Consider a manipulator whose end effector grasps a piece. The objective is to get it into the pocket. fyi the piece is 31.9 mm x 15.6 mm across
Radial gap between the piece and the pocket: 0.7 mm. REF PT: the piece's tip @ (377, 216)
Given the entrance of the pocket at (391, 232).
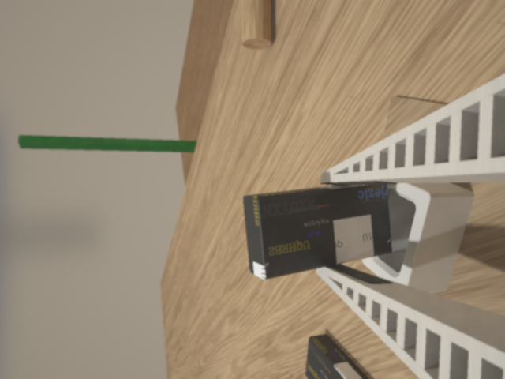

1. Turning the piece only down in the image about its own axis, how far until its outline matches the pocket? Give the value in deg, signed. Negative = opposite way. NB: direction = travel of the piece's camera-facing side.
18.8
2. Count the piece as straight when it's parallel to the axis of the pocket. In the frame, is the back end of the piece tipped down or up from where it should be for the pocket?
down
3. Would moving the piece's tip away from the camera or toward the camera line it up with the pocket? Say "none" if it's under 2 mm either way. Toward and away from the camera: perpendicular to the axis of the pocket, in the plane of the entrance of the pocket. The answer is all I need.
Toward
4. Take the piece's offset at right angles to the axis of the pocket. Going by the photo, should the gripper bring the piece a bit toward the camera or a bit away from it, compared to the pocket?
A bit toward the camera, 3.0 mm.
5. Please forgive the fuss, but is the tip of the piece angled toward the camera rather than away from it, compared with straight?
No
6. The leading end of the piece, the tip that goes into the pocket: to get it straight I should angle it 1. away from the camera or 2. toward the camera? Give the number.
2
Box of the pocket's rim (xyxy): [372, 191, 413, 275]
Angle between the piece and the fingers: 85.0 degrees
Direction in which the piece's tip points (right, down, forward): [0.92, -0.10, 0.39]
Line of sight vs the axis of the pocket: 50.4 degrees
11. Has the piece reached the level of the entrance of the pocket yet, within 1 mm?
No
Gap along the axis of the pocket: 4.4 mm
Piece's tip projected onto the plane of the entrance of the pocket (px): (385, 216)
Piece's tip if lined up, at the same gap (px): (383, 232)
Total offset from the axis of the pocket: 8.1 mm
